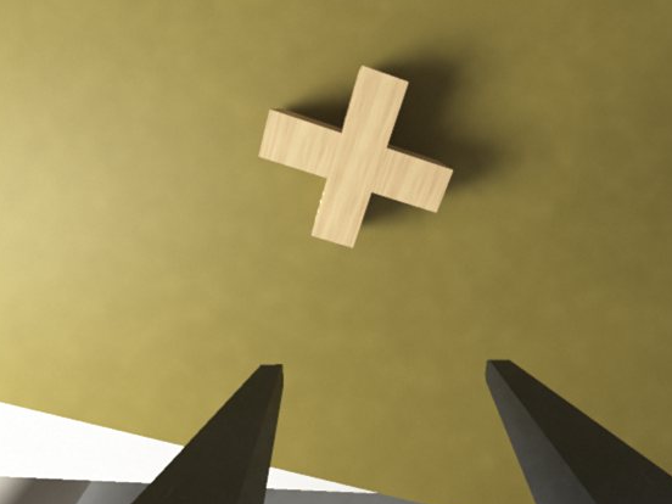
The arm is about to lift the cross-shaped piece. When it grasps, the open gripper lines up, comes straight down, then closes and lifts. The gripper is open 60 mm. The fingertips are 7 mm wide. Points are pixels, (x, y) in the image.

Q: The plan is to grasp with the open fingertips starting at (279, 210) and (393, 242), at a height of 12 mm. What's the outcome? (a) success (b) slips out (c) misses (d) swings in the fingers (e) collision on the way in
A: a
